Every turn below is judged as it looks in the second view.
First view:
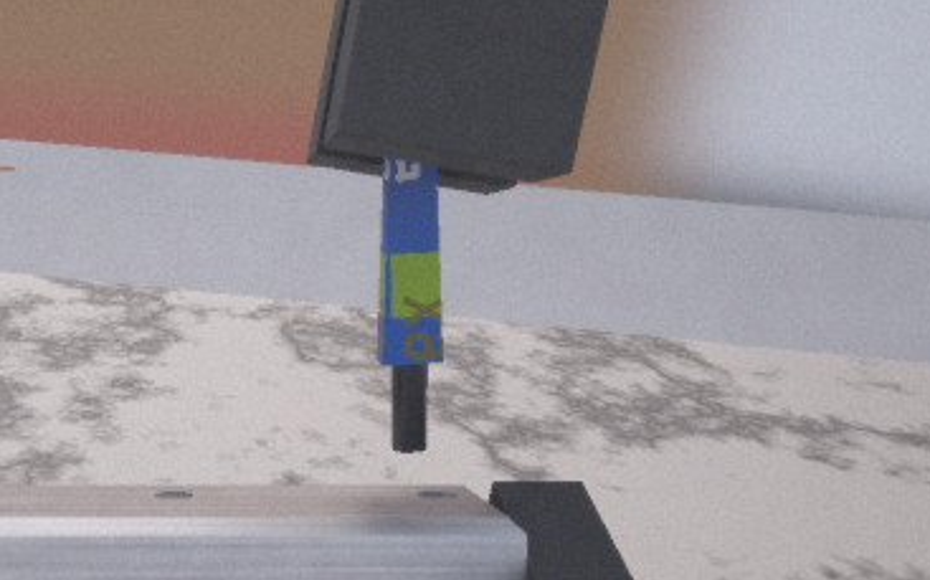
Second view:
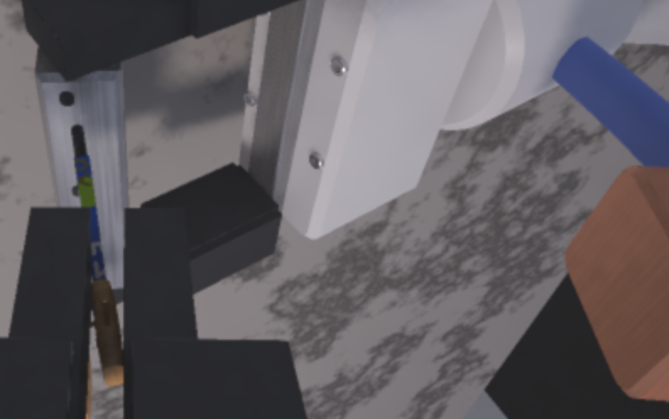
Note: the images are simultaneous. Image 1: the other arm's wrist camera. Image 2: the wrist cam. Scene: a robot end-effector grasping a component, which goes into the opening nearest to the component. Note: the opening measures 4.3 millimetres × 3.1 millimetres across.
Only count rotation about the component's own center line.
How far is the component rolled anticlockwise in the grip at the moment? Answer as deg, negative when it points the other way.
2
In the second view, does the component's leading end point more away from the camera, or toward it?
away
